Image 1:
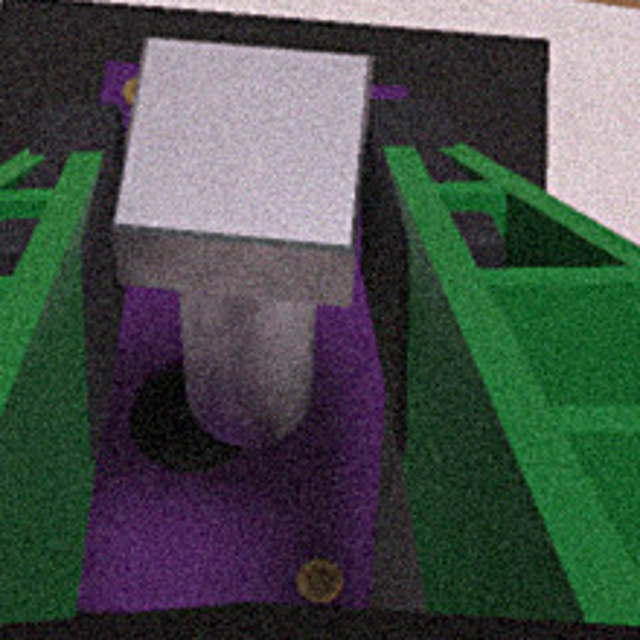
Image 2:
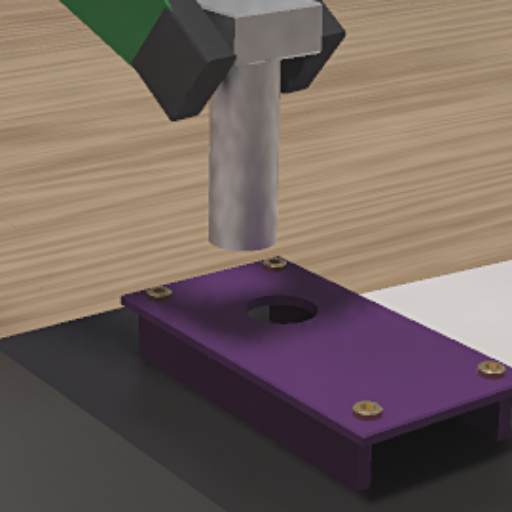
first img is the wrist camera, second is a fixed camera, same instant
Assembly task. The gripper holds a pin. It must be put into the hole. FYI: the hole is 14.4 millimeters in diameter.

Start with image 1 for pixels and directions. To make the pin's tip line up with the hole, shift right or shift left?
Left

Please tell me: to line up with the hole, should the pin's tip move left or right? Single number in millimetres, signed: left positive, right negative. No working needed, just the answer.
6.4

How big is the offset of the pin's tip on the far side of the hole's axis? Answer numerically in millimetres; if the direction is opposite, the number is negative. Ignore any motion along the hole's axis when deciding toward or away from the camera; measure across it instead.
-4.4

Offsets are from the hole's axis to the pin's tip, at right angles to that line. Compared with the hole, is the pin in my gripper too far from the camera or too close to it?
It's too close to the camera.
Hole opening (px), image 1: [191, 414]
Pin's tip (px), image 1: [249, 389]
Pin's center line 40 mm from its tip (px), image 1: [245, 180]
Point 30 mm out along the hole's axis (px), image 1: [180, 283]
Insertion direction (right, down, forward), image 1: [0.02, 0.57, 0.82]
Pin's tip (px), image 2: [242, 239]
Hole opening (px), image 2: [281, 309]
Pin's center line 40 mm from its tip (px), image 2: [245, 33]
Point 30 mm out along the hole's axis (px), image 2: [284, 161]
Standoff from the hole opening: 14.8 mm
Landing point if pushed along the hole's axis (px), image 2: [241, 311]
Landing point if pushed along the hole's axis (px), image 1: [250, 447]
